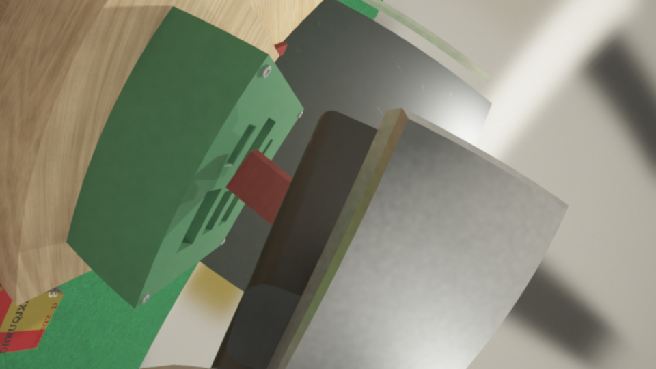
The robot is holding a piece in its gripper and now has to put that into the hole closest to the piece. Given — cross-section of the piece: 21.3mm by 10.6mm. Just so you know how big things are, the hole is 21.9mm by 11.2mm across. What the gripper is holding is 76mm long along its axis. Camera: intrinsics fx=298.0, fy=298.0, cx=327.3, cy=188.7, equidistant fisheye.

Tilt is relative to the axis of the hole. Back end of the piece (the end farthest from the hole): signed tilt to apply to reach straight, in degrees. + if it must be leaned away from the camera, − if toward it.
-4.7°
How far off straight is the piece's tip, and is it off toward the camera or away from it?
4.7°, toward the camera
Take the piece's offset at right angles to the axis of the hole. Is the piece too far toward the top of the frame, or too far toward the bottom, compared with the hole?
Too far toward the bottom
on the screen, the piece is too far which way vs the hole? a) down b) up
a
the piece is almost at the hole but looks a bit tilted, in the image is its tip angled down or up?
its tip is angled up.
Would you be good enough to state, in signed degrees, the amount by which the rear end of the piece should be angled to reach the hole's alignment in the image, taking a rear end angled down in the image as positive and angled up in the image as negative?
-5.4°
